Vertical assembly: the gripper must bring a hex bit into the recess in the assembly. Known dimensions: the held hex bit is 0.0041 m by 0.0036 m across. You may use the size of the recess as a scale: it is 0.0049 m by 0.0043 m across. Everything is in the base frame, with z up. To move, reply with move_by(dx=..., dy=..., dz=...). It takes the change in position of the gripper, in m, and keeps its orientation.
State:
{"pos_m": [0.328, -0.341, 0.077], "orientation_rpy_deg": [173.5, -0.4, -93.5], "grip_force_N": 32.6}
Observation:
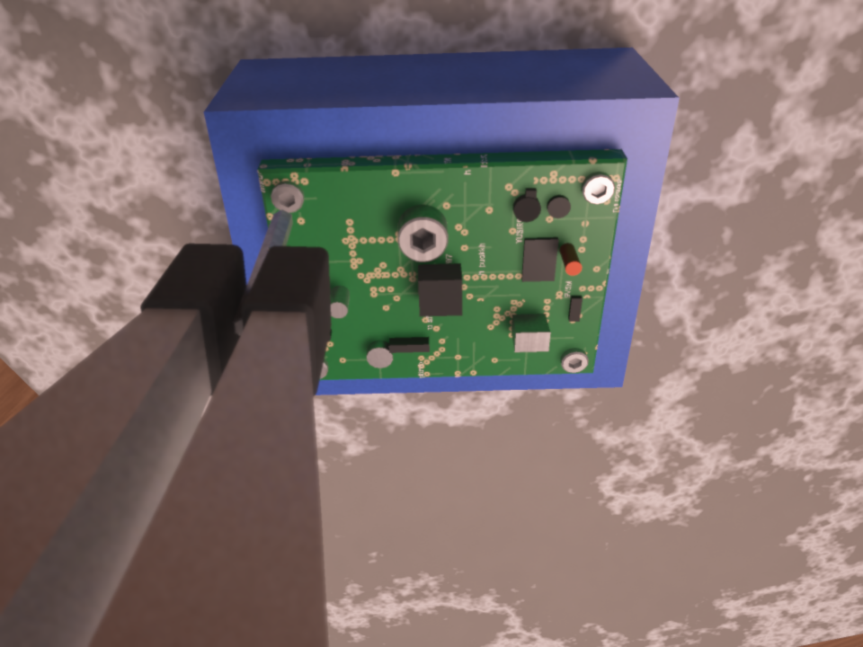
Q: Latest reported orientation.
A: [173.5, -0.4, -93.5]

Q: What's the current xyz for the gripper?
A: [0.328, -0.341, 0.077]
